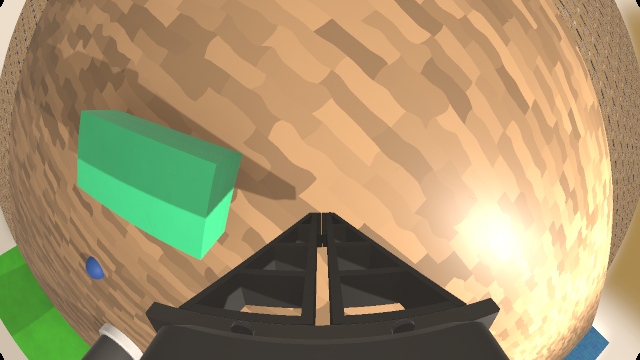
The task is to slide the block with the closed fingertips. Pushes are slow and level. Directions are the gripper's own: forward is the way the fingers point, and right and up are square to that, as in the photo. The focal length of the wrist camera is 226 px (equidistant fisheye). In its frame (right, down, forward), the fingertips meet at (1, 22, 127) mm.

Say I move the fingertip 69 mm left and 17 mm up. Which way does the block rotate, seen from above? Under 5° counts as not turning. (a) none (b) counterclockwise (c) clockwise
a
